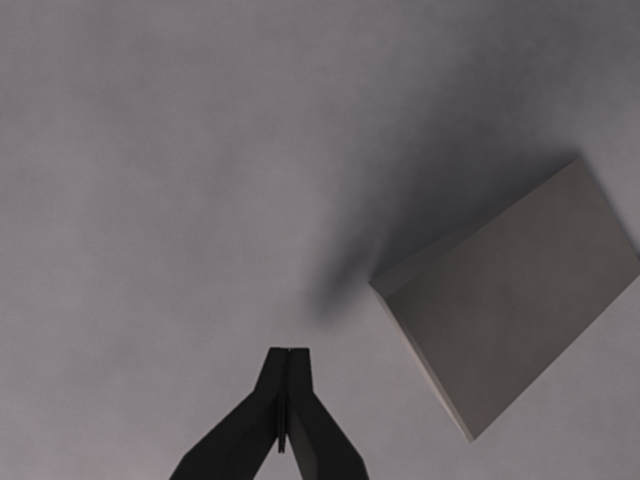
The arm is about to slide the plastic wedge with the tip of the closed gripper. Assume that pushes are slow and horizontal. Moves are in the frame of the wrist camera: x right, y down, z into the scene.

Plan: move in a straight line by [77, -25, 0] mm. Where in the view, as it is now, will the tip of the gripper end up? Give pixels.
[479, 306]

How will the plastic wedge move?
It slides along with almost no turn.
